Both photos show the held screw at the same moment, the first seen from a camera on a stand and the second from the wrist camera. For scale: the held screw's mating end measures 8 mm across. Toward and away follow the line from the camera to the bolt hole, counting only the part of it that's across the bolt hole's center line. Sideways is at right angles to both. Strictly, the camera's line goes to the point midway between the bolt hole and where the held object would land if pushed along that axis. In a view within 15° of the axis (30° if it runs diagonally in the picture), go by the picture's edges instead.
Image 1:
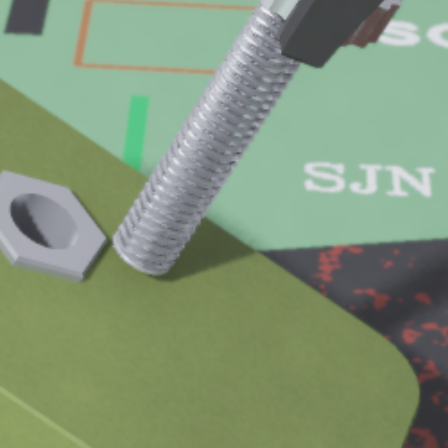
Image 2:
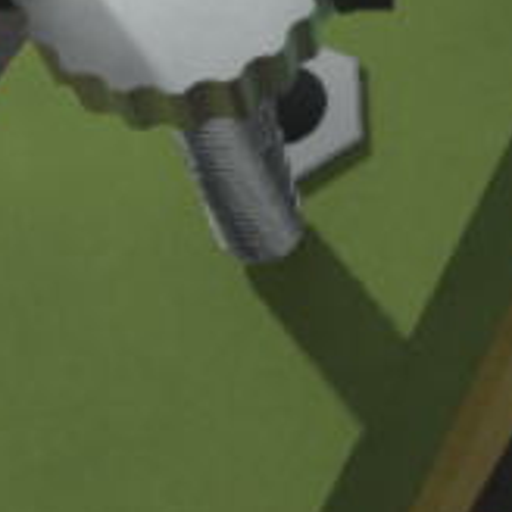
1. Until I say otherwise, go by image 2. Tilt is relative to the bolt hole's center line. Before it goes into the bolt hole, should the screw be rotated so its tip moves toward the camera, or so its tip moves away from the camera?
It should be rotated so its tip moves toward the camera.
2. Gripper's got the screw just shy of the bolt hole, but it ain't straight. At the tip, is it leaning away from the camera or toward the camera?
Away
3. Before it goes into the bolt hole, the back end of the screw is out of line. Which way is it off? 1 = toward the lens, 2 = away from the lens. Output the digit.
1
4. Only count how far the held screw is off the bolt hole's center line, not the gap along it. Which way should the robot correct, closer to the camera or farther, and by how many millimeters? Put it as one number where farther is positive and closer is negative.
+10.6 mm
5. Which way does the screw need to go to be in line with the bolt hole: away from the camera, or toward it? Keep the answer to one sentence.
It needs to go away from the camera.
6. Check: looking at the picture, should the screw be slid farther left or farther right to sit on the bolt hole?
Farther right
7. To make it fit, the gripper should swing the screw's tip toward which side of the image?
Right
